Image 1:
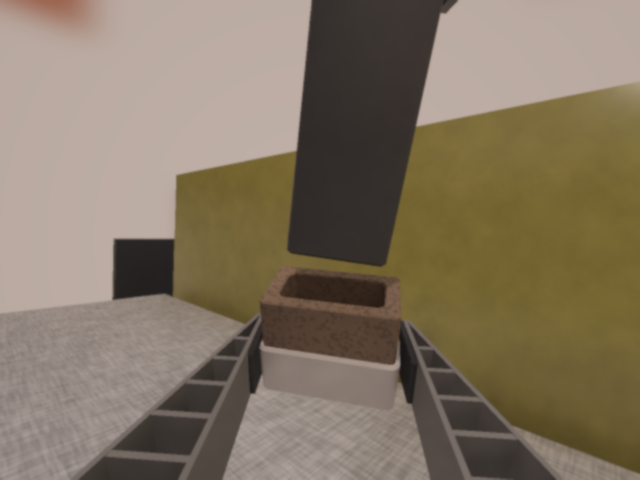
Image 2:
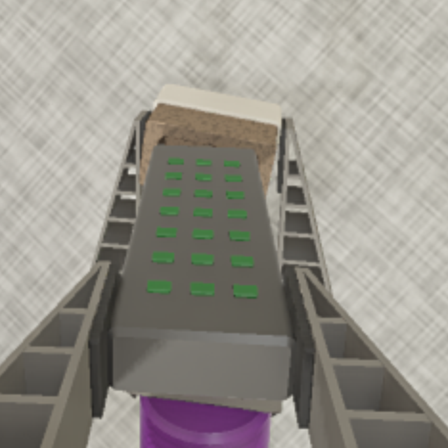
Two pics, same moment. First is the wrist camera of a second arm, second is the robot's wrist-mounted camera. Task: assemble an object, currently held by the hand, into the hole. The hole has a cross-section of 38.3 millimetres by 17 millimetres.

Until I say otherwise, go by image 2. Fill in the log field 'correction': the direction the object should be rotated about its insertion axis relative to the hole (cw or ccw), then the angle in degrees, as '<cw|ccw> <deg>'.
cw 7

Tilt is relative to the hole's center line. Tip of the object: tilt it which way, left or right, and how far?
6° to the right

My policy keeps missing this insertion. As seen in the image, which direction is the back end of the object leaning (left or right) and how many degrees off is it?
Right, 6 degrees

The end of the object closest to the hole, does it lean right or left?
It leans left.

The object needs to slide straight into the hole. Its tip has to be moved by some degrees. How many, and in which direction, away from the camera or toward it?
6 degrees, toward the camera.

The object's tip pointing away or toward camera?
away

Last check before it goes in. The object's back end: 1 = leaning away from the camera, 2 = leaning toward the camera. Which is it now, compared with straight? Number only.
2

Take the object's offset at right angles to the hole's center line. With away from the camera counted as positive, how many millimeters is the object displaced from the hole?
-5.9 mm
